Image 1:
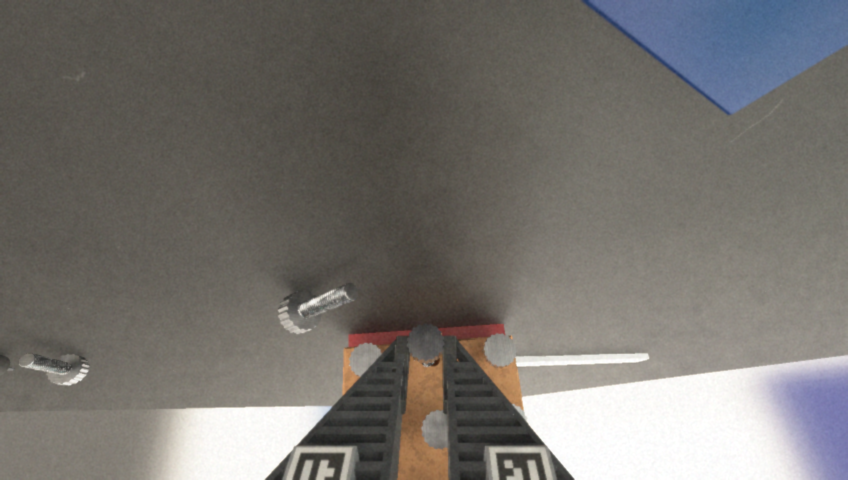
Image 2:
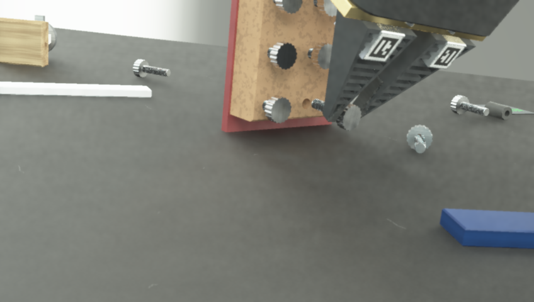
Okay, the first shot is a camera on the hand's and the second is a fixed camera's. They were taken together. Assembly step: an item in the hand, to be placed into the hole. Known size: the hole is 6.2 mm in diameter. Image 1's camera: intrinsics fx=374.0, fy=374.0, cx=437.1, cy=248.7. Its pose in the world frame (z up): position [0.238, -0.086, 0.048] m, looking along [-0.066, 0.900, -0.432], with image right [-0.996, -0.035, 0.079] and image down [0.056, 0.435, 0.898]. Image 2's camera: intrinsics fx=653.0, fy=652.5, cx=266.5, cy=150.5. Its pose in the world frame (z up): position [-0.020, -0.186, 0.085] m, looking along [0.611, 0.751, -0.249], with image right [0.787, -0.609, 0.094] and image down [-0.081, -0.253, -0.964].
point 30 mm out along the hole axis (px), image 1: (435,346)
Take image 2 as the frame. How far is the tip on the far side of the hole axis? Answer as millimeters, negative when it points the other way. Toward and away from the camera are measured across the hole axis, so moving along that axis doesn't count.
2.5
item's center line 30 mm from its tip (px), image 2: (352,118)
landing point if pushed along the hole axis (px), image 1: (427,362)
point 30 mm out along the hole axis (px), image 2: (342,114)
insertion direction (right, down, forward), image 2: [-0.61, -0.25, 0.75]
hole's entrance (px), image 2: (306,103)
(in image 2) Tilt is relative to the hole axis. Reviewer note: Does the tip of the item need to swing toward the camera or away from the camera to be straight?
The tip needs to swing 3° away from the camera.
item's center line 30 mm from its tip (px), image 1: (425,341)
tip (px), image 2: (314,103)
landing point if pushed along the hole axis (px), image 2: (310,102)
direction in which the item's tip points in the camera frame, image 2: [-0.62, -0.32, 0.71]
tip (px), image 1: (427,360)
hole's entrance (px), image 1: (433,359)
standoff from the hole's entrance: 4.3 mm
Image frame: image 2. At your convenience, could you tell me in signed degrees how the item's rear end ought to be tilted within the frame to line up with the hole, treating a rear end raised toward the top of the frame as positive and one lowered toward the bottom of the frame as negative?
+4°
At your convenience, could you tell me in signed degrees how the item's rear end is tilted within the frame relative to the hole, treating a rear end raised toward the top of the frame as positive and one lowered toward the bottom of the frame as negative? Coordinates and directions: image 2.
-4°
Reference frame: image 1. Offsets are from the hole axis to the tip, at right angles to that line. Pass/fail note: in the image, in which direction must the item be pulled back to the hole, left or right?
Right
